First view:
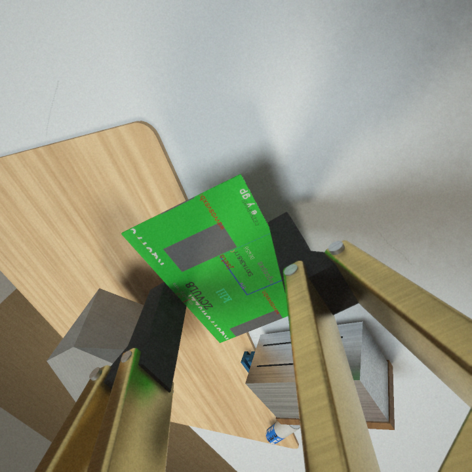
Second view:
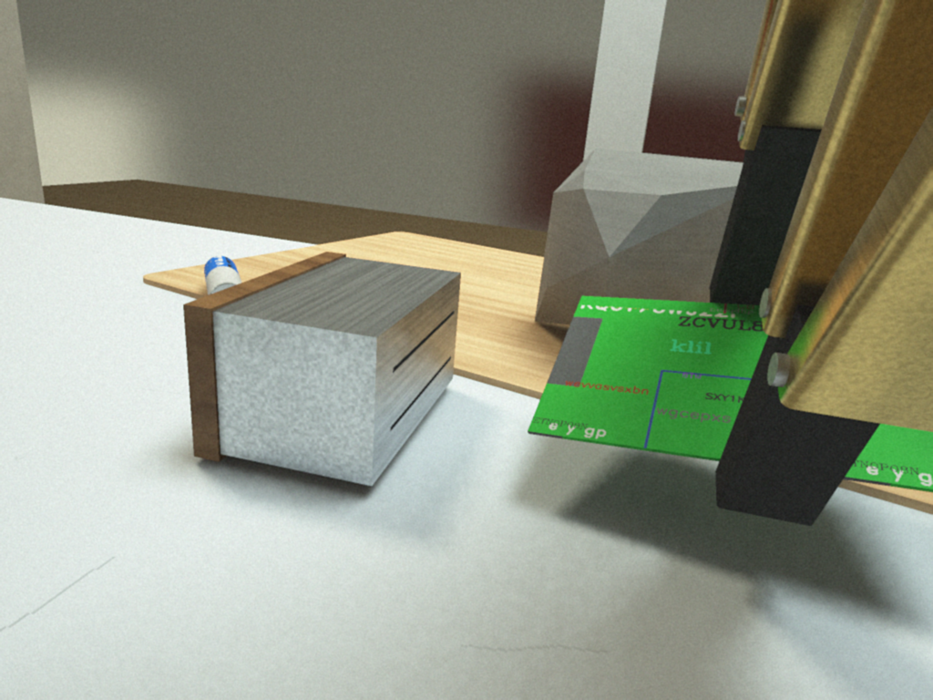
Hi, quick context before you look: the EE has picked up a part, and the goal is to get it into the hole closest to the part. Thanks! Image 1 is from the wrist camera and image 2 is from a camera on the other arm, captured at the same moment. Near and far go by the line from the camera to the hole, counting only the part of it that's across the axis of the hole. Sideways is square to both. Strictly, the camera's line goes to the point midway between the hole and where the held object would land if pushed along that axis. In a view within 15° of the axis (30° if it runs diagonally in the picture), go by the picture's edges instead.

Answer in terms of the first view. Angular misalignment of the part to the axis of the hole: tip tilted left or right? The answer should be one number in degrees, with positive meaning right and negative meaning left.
-2
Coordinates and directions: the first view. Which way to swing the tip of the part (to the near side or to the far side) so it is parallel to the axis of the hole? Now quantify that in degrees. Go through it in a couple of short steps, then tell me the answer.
If it were straight, the part would be seen about 52° from end-on
It's seen about 40° from end-on
Its rear end leans 52 - 40 = 12° to the near side, so its tip points to the far side
=> near side, 12°
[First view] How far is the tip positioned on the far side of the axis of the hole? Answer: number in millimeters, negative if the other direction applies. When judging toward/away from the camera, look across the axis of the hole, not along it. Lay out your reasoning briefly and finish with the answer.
The first view: tip at (264, 324), hole at (295, 363)
The second view: tip at (557, 357), hole at (428, 336)
Let g be the gap along the axis, d the offset away from the first view's camera, and s the offset to the right in the first view
s ≈ 0.0 mm
In the first view it looks 24.6 mm out along the axis: 0.7 g + 0.71 d = 24.6
In the second view it looks 33.9 mm out along the axis: 0.96 g + 0.24 d - 0.12 s = 33.9
Solving: g = 35.4 mm, d = -0.2 mm
=> -0.2
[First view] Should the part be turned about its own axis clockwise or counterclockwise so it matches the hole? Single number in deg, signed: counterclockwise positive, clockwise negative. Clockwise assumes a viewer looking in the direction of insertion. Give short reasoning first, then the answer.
Across its tip, its midline runs from (222, 341) to (309, 307)
Matched to the hole, that would run from (224, 325) to (311, 323)
So it's rolled about 23° counterclockwise
=> -23
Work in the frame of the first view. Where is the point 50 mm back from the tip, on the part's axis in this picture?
(221, 264)
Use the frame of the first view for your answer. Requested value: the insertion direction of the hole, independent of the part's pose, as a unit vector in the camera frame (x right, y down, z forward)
[0.54, 0.74, 0.40]
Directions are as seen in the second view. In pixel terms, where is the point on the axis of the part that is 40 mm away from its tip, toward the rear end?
(723, 372)
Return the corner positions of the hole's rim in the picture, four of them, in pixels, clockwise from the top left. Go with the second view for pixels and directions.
(394, 366), (453, 310), (453, 314), (394, 371)
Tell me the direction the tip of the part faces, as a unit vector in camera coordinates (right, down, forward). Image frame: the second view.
[-0.92, -0.09, 0.39]
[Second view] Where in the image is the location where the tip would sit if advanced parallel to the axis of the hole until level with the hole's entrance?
(427, 336)
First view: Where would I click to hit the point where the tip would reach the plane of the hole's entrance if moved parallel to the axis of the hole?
(295, 363)
